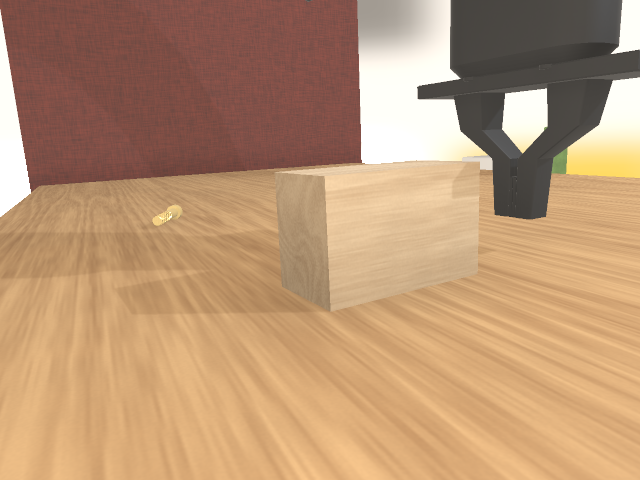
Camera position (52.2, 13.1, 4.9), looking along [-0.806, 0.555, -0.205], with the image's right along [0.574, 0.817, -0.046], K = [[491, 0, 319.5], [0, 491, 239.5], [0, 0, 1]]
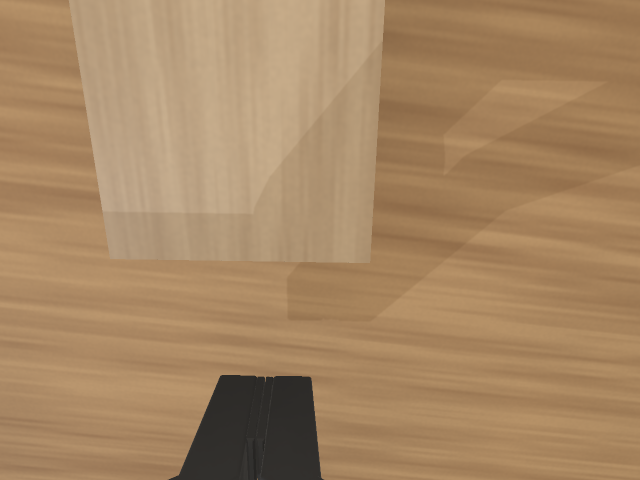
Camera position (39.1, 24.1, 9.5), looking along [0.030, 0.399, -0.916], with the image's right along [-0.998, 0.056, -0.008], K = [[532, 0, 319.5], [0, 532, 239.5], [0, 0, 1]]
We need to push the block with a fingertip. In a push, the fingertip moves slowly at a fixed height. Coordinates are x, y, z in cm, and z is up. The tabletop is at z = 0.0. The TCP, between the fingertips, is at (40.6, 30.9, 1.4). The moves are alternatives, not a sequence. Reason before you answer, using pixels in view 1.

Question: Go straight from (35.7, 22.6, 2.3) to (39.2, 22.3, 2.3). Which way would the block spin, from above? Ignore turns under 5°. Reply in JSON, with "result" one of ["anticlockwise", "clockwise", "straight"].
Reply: Center of mass: (379, 224)
Path: (278, 205) to (327, 215)
Looking along the push, its line passes 1.6 cm right of the center of mass.
Pushing on the right turns it counterclockwise.
Answer: {"result": "anticlockwise"}

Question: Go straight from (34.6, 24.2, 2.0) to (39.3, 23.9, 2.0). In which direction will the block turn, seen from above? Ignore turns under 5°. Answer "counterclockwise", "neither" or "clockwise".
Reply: Center of mass: (379, 224)
Path: (300, 207) to (366, 220)
The line of the push goes through the center of mass.
That leaves almost no lever to turn it.
Answer: neither

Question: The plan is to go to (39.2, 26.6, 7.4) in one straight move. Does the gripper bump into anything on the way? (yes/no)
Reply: Path of the gripper's tip: (519, 215) to (418, 60)
Height above the table: 1.4 cm to 7.4 cm
Nothing is in the way.
Answer: no

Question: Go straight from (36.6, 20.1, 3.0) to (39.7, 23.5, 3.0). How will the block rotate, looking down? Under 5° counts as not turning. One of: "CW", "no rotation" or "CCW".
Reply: Center of mass: (379, 224)
Path: (230, 197) to (364, 193)
The line of the push goes through the center of mass.
The fingertip meets that side 51° from head-on, so it slides along it, and the force ends up right of the center of mass.
That turns it counterclockwise.
Answer: CCW

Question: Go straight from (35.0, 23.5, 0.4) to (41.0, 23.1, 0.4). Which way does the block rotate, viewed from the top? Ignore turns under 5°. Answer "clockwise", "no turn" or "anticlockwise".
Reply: Center of mass: (379, 224)
Path: (293, 246) to (384, 278)
Looking along the push, its line passes 0.6 cm right of the center of mass.
Pushing on the right turns it counterclockwise.
Answer: anticlockwise

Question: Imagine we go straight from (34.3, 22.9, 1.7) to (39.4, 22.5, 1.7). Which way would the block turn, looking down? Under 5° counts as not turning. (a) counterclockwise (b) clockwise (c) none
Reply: Center of mass: (379, 224)
Path: (269, 217) to (337, 235)
Looking along the push, its line passes 1.3 cm right of the center of mass.
Pushing on the right turns it counterclockwise.
Answer: a
